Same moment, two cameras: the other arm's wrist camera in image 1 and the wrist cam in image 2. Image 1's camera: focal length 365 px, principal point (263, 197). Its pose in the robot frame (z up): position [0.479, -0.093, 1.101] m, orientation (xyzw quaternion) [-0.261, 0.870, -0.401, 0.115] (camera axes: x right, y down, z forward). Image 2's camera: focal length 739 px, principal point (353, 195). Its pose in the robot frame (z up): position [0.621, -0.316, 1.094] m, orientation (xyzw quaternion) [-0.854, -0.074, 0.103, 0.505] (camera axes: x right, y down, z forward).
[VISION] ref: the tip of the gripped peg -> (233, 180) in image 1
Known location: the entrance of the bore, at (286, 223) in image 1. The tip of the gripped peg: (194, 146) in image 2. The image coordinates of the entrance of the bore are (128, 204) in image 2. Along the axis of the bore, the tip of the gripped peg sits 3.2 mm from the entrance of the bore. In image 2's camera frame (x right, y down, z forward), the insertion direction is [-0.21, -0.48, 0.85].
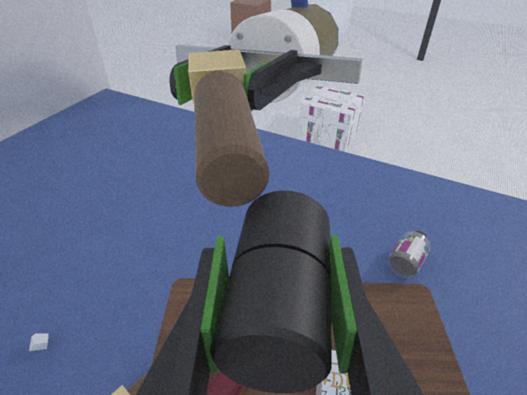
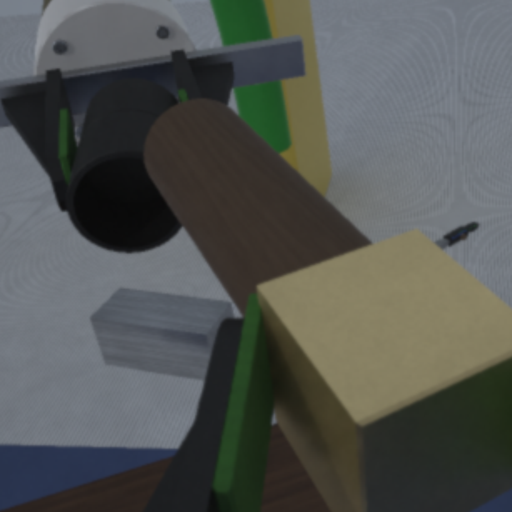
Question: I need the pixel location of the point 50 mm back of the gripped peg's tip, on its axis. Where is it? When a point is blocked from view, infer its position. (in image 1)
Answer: (223, 118)

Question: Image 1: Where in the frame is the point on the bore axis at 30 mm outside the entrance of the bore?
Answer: (292, 175)

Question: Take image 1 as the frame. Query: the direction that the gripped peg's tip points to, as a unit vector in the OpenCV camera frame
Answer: [0.15, 0.59, -0.79]

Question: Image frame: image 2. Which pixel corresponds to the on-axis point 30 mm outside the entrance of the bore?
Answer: (122, 273)

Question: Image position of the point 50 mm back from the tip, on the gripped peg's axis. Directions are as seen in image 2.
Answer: (278, 246)

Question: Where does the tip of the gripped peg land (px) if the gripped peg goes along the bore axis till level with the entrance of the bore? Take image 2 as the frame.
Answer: (194, 140)

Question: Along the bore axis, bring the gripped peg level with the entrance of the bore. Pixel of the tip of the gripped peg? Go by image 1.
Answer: (231, 186)

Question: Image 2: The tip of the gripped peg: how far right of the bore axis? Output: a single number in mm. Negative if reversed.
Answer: 15.3

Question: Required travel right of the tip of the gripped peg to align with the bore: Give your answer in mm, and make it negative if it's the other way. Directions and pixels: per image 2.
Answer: -15.3

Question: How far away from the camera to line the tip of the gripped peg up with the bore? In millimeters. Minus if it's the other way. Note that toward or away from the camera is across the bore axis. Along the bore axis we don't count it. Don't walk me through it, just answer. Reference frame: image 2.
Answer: 18.1

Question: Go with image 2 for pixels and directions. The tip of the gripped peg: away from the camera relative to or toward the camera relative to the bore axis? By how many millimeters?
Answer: toward, 18.1 mm

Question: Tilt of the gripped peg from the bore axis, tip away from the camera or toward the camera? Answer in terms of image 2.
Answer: away

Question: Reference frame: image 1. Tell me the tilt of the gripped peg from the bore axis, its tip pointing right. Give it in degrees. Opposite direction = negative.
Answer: 16.1
